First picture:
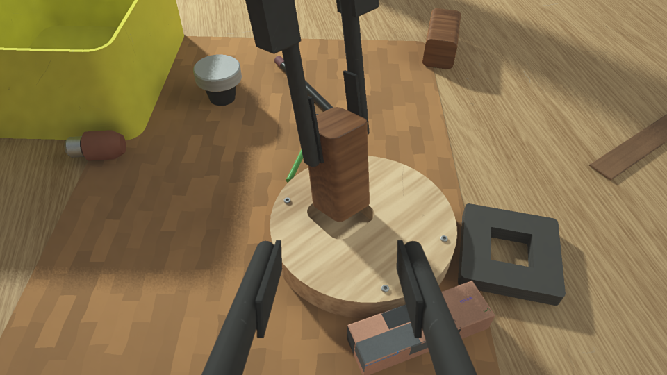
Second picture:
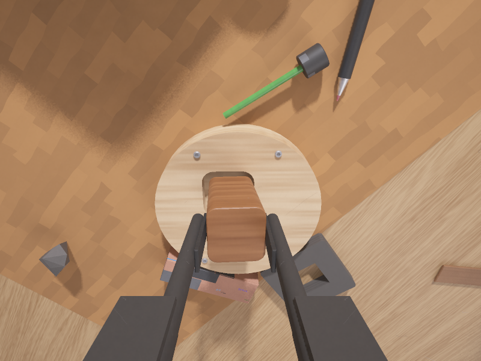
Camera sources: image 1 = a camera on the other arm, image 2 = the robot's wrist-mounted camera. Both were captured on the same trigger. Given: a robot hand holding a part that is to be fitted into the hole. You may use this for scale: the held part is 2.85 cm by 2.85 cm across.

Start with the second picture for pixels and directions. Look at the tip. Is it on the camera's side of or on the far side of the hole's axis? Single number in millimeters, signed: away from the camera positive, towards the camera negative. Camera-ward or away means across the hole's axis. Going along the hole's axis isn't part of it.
-1.6

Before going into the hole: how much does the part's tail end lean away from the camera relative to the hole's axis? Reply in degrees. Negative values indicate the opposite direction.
-12

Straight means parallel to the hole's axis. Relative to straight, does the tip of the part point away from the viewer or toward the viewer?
away

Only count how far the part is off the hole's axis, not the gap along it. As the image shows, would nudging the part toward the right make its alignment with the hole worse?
Yes

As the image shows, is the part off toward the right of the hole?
Yes
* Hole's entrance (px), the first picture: [340, 212]
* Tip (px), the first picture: [341, 203]
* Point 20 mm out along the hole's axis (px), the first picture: [341, 191]
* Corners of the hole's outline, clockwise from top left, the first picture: [301, 210], [342, 183], [379, 214], [339, 244]
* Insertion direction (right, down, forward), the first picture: [-0.02, 0.67, 0.74]
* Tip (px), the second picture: [230, 197]
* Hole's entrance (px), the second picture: [228, 194]
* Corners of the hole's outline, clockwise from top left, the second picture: [201, 171], [254, 171], [253, 216], [204, 216]
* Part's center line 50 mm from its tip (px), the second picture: [235, 228]
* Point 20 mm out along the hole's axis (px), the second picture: [227, 210]
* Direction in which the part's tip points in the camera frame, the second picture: [-0.06, -0.27, 0.96]
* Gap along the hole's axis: 5.9 mm
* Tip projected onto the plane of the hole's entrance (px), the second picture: [230, 192]
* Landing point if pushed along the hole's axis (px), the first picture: [341, 209]
